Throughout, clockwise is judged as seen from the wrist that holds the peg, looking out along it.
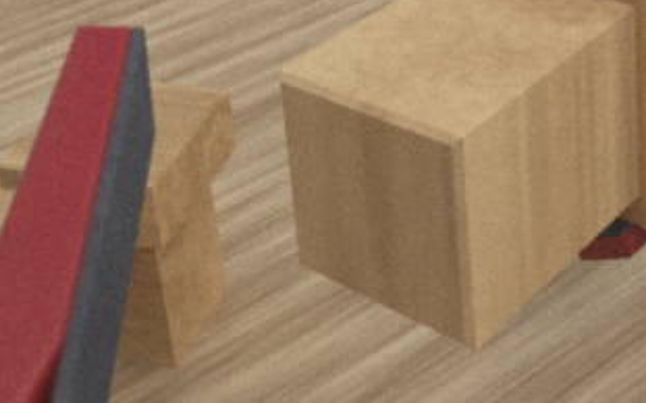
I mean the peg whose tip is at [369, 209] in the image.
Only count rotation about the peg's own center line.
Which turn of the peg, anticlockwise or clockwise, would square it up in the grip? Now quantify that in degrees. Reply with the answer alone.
22° clockwise
